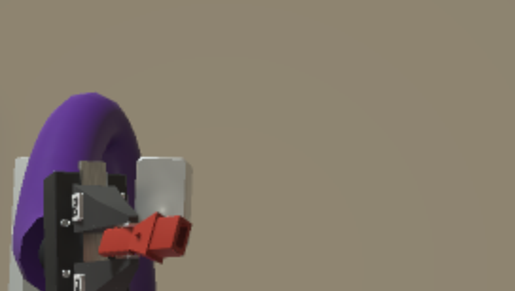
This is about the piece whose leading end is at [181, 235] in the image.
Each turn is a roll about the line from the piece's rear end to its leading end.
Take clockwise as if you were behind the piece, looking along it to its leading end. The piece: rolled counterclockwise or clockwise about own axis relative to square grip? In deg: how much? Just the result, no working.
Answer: counterclockwise, 23 degrees
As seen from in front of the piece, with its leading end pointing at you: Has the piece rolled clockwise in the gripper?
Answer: yes
